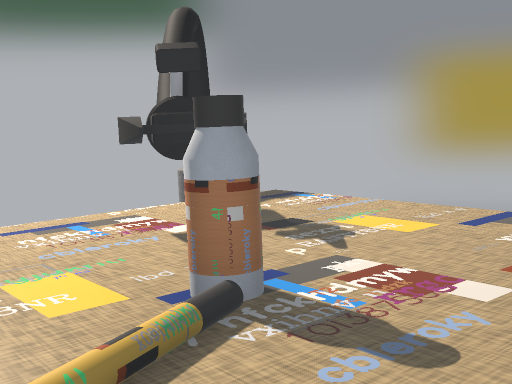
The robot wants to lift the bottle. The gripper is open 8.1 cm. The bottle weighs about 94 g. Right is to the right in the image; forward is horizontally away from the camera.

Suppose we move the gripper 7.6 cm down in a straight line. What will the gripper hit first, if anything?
The table
